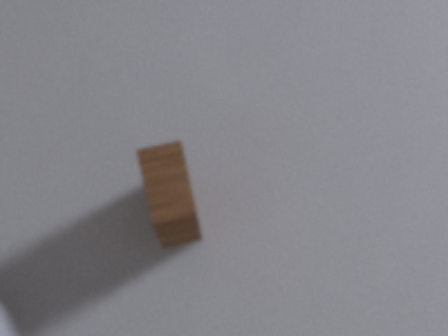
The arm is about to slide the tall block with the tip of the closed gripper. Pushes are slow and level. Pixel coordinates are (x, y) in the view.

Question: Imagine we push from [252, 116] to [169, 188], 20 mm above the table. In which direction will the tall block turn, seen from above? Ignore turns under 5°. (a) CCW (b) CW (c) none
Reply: a
